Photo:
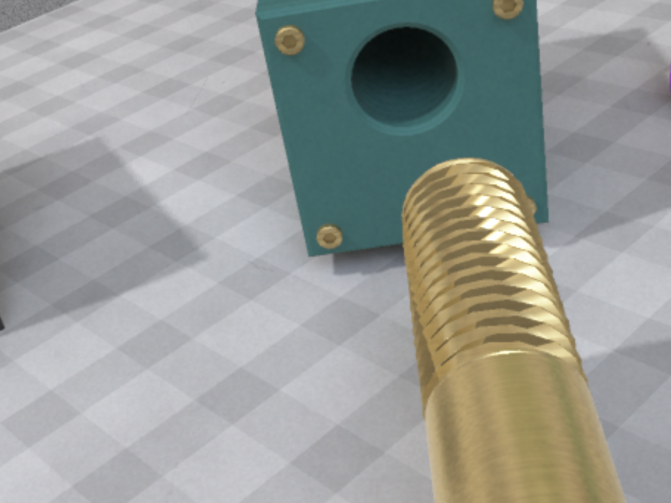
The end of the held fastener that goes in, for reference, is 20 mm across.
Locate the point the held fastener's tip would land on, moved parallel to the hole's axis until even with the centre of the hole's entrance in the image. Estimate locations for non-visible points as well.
x=437, y=93
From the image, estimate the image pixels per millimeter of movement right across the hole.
5.3
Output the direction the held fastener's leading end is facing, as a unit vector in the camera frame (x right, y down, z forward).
[0.00, -0.57, 0.82]
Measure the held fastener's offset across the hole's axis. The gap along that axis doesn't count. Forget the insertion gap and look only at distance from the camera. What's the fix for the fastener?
Move it toward the camera.
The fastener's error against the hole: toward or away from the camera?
Away
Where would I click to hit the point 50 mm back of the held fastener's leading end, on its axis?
x=512, y=434
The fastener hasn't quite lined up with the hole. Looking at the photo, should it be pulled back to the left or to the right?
It should be pulled back to the left.
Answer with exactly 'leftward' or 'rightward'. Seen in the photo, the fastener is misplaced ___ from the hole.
rightward
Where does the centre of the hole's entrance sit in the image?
x=404, y=81
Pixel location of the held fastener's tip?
x=463, y=211
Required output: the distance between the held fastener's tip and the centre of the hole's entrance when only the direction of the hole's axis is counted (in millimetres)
45 mm
